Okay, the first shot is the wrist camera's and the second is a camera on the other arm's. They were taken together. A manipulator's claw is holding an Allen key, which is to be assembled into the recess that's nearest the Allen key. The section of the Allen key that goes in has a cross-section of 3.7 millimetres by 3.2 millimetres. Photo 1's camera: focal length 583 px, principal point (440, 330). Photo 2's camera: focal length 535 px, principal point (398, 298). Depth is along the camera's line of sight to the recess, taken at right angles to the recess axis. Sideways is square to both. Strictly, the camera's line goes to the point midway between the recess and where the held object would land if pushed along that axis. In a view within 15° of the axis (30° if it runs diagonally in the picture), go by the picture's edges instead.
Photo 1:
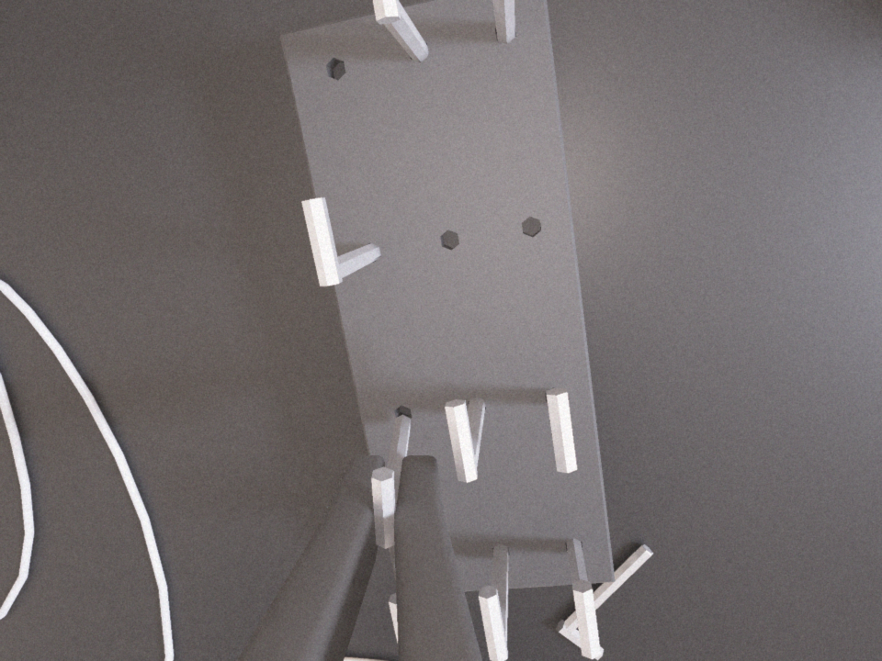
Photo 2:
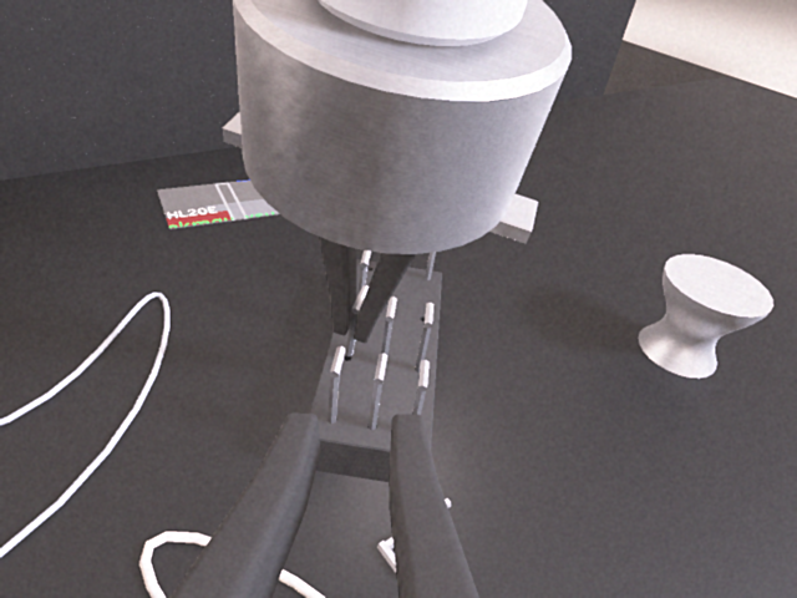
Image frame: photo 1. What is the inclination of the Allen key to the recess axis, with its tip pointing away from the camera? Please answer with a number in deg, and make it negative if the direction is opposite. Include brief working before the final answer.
Tip at (403, 421)
30 mm back along its center line: (388, 516)
If it were straight, that would be at (369, 490)
The difference has a component of 17.5 px away from the camera
At about 5.16 px/mm, that's 17.5 / 5.16 = 3.4 mm
Its back end leans asin(3.4 / 30) = 7° that way, so its tip points toward the camera
So: -7
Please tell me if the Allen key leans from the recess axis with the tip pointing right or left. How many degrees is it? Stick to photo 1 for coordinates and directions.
Left, 9 degrees
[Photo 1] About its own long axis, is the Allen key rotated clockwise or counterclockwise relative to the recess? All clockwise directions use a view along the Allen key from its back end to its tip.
Clockwise
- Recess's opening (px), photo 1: (403, 414)
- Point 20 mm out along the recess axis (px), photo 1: (383, 453)
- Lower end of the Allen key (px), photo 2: (349, 353)
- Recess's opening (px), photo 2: (347, 358)
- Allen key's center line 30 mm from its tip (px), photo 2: (356, 313)
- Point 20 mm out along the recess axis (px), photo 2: (350, 326)
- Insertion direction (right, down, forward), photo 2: [-0.12, 0.78, 0.62]
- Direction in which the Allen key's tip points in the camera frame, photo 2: [-0.17, 0.64, 0.75]
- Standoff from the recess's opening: 3.5 mm
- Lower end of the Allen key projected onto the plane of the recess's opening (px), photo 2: (348, 358)
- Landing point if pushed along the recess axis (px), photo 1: (405, 415)
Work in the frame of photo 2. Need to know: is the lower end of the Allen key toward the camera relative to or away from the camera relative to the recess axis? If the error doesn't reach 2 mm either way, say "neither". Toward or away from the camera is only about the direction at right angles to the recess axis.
neither
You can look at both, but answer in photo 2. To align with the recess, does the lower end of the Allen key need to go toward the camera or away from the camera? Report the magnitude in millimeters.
Away, 0.4 mm
